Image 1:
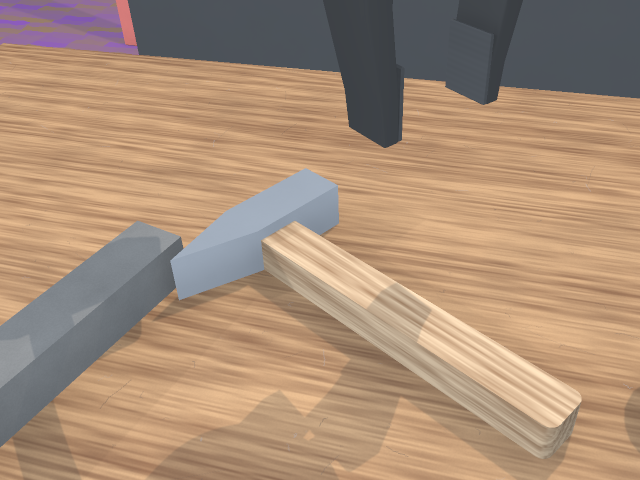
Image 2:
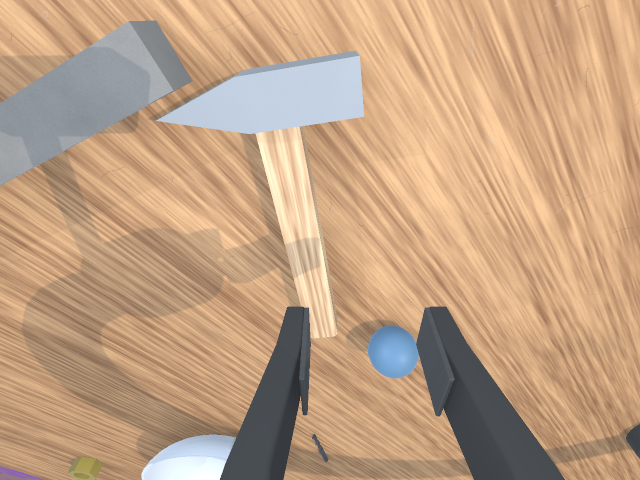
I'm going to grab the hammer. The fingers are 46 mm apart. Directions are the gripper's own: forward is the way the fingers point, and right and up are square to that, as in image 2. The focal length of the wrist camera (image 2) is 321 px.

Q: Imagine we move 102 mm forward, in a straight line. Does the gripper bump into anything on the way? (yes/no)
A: yes

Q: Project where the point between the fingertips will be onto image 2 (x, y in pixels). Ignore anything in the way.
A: (349, 207)

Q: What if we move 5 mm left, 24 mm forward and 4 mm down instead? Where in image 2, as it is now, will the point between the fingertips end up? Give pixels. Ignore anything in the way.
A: (349, 292)

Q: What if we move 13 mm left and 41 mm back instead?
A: (335, 429)

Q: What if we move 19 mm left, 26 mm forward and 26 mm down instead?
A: (320, 320)

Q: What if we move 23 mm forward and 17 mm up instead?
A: (361, 259)

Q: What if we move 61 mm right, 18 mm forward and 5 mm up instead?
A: (496, 287)

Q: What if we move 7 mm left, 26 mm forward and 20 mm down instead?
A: (344, 312)

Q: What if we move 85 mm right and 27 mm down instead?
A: (546, 364)
